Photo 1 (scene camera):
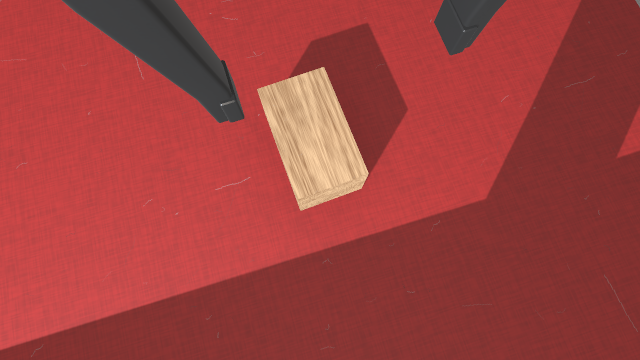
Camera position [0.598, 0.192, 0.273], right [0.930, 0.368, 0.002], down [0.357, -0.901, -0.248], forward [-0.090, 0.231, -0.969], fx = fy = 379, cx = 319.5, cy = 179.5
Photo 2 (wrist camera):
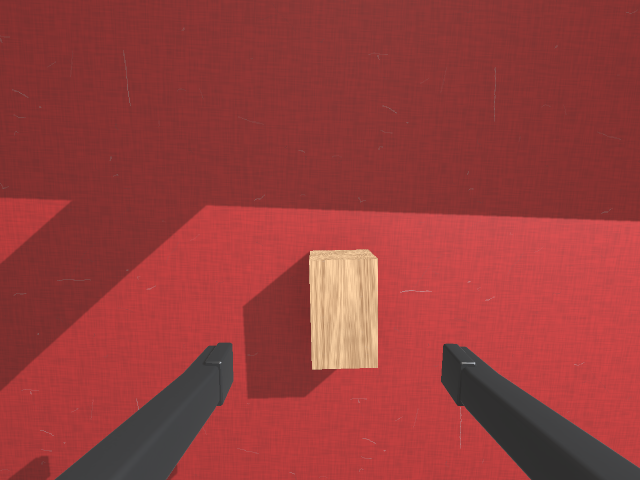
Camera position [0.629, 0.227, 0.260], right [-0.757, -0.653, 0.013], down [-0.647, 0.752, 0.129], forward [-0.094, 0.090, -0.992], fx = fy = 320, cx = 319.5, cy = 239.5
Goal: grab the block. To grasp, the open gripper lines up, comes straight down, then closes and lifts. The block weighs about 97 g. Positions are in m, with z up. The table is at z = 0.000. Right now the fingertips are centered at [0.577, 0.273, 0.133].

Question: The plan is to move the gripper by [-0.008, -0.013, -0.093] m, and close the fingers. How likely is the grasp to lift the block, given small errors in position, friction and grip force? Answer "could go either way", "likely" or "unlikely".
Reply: could go either way
